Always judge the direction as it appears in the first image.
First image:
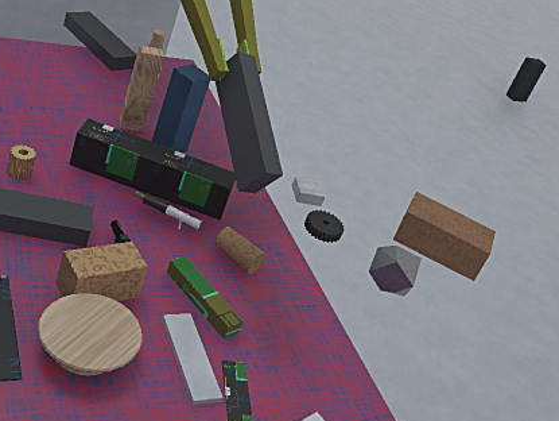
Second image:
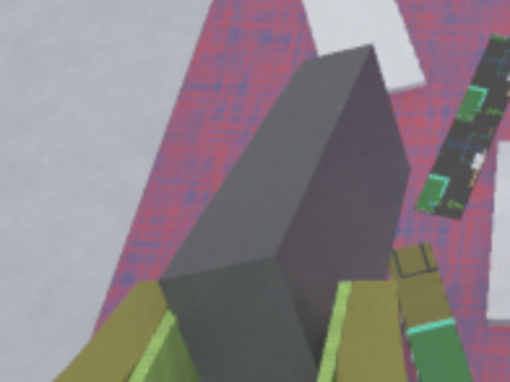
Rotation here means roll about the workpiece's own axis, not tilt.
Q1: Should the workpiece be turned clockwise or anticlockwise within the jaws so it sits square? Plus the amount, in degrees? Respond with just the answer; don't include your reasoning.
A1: Anticlockwise, 15°
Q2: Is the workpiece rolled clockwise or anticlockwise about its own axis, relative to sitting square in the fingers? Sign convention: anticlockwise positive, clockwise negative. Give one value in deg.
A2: -15
